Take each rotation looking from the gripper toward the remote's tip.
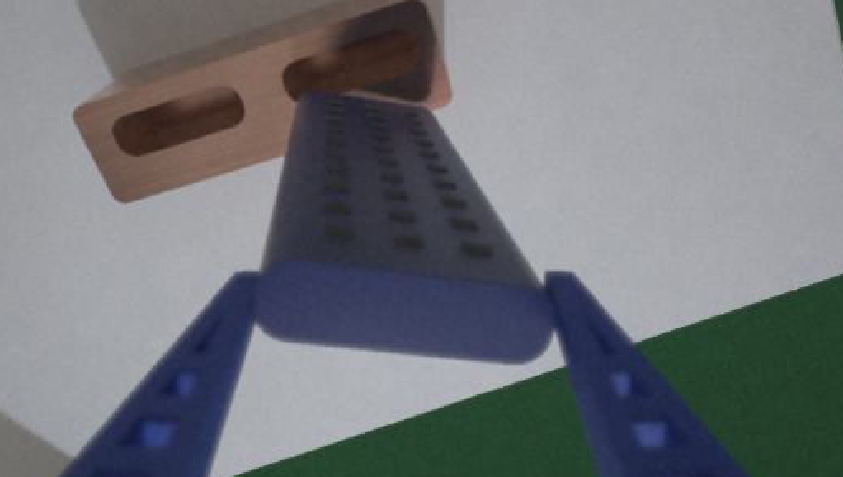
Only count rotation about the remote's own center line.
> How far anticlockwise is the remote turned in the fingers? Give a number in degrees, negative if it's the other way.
-10

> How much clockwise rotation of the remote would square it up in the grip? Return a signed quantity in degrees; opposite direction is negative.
-10
